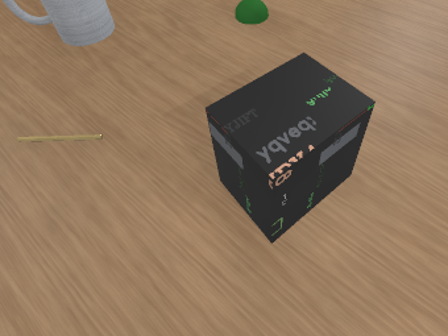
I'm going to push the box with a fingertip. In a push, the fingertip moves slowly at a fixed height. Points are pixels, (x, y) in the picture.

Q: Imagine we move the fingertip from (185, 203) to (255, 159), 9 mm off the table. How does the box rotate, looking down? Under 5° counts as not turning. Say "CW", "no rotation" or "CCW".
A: CW
